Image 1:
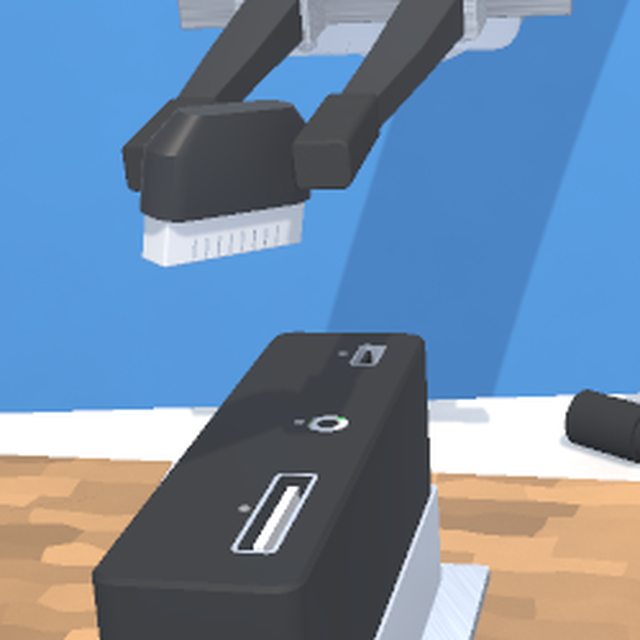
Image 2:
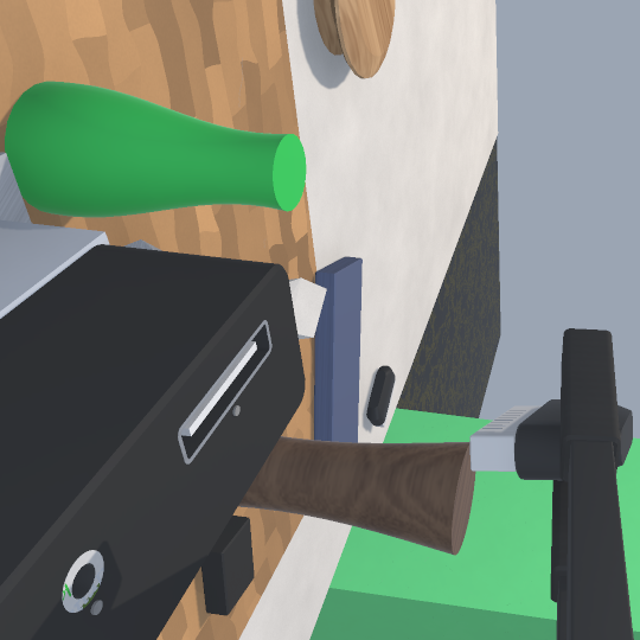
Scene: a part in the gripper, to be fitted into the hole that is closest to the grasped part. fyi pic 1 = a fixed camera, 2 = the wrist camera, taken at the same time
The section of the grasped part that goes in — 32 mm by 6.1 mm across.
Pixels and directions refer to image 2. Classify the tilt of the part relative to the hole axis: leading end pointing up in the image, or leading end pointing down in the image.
Down
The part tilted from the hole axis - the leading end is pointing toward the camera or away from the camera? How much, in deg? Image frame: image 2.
7° away
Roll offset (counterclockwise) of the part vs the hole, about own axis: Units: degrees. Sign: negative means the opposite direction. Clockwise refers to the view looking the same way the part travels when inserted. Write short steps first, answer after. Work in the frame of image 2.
Across its leading end, its midline runs from (494, 418) to (494, 451)
Matched to the hole, that would run from (491, 422) to (497, 446)
So it's rolled about 32° clockwise
Answer: -32
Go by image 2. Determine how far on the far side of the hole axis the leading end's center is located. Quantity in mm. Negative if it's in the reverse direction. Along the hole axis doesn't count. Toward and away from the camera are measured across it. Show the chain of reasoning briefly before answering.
Image 2: leading end at (494, 435), hole at (229, 386)
Image 1: leading end at (223, 250), hole at (276, 511)
Let g be the gap along the axis, d the offset away from image 2's camera, and s the offset downward in image 2
s ≈ 2.9 mm
In image 2 it looks 47.0 mm out along the axis: 0.9 g + 0.44 d = 47.0
In image 1 it looks -5.5 mm across the axis (right is positive): -0.86 d - 0.5 s = -5.5
Solving: g = 49.9 mm, d = 4.7 mm
Answer: 4.7
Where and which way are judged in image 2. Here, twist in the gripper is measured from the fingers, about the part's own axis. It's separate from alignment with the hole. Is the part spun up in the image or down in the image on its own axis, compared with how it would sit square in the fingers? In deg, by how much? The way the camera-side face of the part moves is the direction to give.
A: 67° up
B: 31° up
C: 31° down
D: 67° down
B
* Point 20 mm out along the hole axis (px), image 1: (268, 409)
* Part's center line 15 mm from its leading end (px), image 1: (231, 165)
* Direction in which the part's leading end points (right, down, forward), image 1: [-0.10, 0.93, 0.35]
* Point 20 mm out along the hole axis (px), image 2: (333, 399)
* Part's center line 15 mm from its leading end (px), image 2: (573, 435)
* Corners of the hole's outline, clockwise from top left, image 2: (265, 322), (270, 348), (188, 460), (180, 432)
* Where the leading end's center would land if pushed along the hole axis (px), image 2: (238, 402)
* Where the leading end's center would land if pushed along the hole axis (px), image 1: (246, 513)
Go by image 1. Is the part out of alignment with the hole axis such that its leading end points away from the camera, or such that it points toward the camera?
Away
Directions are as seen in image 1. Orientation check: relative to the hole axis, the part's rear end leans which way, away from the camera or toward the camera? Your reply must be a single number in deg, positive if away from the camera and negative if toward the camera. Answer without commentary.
-2
